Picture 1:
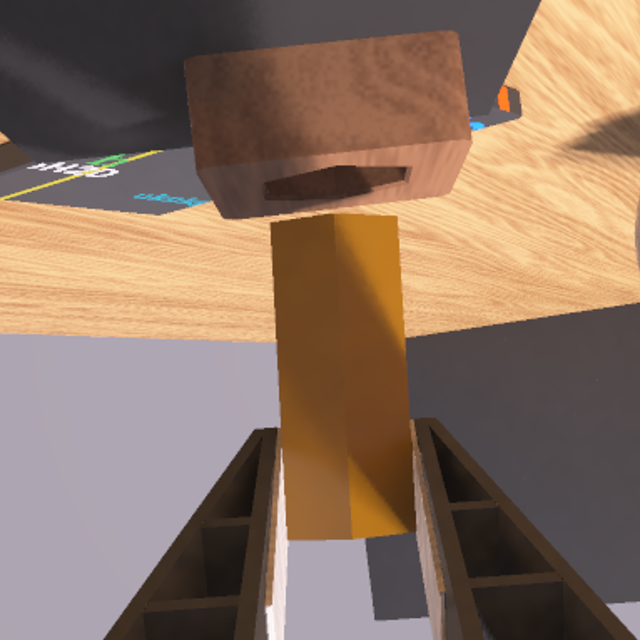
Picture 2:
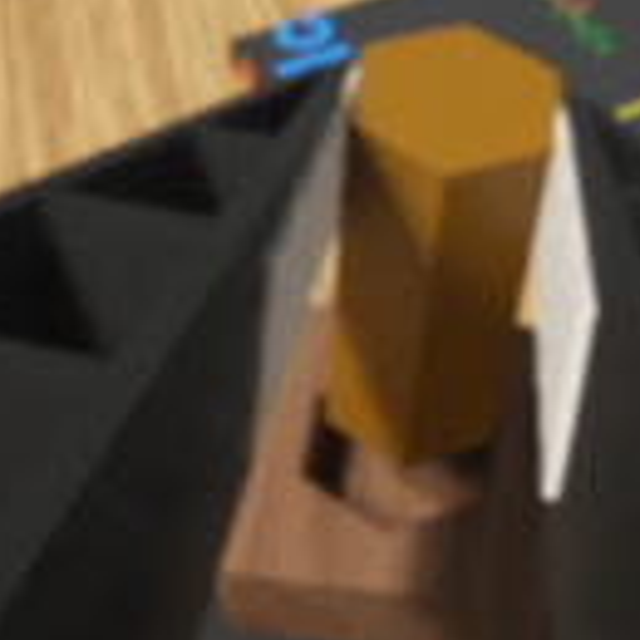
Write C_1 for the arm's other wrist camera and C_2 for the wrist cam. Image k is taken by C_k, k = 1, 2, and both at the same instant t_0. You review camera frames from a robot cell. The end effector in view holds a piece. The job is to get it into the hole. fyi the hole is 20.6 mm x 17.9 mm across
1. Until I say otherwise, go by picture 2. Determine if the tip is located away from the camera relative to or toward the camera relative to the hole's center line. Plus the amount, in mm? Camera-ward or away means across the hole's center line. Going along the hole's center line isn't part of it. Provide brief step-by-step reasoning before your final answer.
Picture 2: tip at (413, 394), hole at (400, 443)
Picture 1: tip at (334, 225), hole at (336, 183)
Let g be the gap along the axis, d the offset away from picture 2's camera, and s the offset to the right in picture 2
s ≈ 1.2 mm
In picture 2 it looks 4.9 mm out along the axis: 0.56 g + 0.83 d - 0.01 s = 4.9
In picture 1 it looks 5.2 mm out along the axis: 0.98 g + 0.2 d + 0.02 s = 5.2
Solving: g = 4.7 mm, d = 2.7 mm
Answer: Away, 2.7 mm

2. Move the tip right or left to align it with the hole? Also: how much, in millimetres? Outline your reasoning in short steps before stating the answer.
Tip at (413, 394), hole at (400, 443)
Gap along the axis ≈ 4.8 mm
Pushed straight in, it lands at (412, 421)
Its miss has a component of 11.8 px right
Scale that way ≈ 9.96 px/mm
Offset = 11.8 / 9.96 = 1.2 mm
Answer: Left, 1.2 mm

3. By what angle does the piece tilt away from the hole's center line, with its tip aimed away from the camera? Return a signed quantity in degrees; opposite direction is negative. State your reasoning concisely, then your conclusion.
If it were straight, the piece would be seen about 37° from end-on
It's seen about 36° from end-on
Its tail end leans 37 - 36 = 1° toward the camera, so its tip points away from the camera
Answer: 1

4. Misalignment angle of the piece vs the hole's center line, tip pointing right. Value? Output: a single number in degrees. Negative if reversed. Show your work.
Tip at (413, 394)
30 mm back along its center line: (443, 181)
If it were straight, that would be at (420, 178)
The difference has a component of 23.3 px right
At about 12.12 px/mm, that's 23.3 / 12.12 = 1.9 mm
Its tail end leans asin(1.9 / 30) = 4° that way, so its tip points left
Answer: -4
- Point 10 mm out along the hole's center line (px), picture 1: (346, 261)
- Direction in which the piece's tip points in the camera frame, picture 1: [-0.06, -1.00, 0.08]
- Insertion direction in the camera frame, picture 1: [-0.13, -0.99, 0.07]
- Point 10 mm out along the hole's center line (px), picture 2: (401, 384)
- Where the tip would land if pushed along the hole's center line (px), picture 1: (329, 189)

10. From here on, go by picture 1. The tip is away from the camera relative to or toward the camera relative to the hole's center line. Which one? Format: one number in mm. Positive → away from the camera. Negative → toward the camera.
2.8

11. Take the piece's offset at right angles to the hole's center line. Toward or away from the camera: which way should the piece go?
Toward the camera
